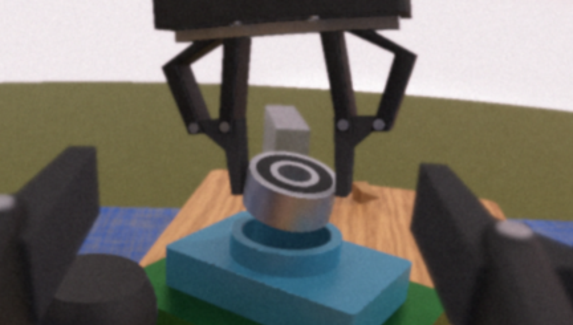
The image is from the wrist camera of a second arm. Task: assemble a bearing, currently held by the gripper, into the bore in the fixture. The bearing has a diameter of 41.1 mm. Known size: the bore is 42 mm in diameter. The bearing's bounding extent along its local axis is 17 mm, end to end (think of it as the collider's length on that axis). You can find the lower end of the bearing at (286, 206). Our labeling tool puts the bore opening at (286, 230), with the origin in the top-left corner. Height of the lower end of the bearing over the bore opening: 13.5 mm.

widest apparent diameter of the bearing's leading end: 90 px
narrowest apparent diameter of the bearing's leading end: 45 px
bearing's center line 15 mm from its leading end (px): (293, 177)
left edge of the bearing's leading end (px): (242, 197)
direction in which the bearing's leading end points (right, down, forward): [-0.16, 0.82, 0.55]
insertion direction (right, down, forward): [-0.04, 0.92, 0.39]
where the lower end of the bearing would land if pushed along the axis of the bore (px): (284, 233)
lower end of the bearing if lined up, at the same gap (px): (289, 203)
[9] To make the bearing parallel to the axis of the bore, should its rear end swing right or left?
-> left
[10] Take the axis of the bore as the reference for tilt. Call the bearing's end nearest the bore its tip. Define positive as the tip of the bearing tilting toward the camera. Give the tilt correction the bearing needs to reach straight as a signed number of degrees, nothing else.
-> 10.0
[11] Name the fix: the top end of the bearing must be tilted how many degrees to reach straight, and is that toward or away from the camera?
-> 10.0 degrees away from the camera
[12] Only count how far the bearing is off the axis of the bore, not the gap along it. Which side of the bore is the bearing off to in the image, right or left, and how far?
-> Left, 1.0 mm
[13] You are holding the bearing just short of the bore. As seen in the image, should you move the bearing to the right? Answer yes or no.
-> Yes
